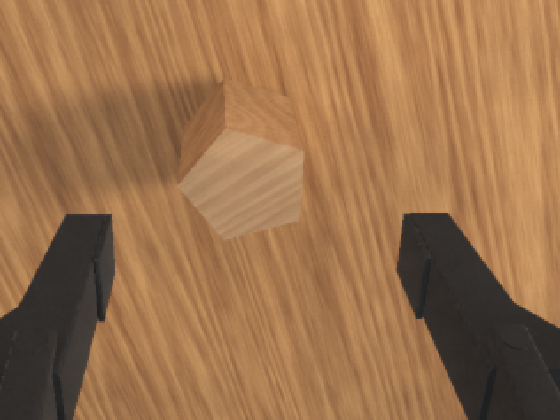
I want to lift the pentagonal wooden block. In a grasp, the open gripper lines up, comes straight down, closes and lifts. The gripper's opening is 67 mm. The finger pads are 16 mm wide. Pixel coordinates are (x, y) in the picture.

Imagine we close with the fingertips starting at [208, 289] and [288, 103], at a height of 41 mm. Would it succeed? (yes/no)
no
